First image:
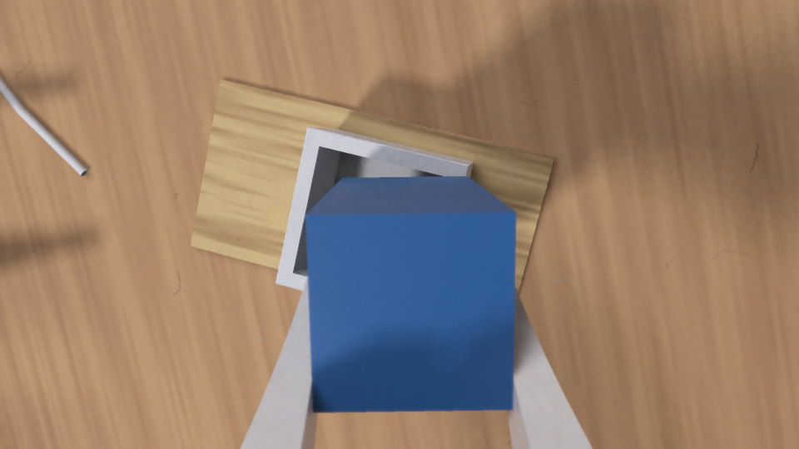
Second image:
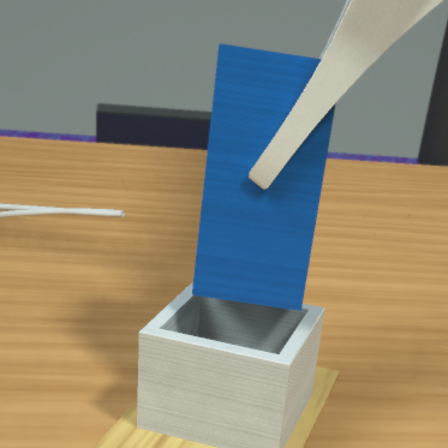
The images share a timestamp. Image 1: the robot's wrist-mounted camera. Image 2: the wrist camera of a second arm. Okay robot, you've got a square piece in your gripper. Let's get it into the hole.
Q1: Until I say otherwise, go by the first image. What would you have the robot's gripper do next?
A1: Swing the square piece's rear end 9° left, pivoting on its tip. Roll it 14° clockwise, as seen from its rear end. Shift the square piece 13 mm left and 3 mm up in the image. Then push it straight in.
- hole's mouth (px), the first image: (368, 226)
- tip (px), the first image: (405, 238)
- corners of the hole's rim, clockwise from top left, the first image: (319, 146), (449, 177), (417, 306), (292, 273)
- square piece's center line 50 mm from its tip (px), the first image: (409, 279)
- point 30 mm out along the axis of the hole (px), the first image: (346, 241)
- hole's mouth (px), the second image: (237, 318)
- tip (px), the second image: (248, 291)
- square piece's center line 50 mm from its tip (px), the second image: (269, 142)
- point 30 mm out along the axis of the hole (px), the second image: (245, 233)
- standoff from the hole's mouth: 6 mm
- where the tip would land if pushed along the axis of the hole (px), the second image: (247, 305)
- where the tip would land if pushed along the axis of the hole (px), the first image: (408, 236)
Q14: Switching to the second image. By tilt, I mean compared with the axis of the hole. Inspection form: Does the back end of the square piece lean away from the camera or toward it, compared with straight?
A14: The back end leans 9° away from the camera.
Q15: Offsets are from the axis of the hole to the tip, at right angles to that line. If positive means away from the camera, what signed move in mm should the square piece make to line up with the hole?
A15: -12 mm
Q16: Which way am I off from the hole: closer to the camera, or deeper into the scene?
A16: Deeper into the scene.
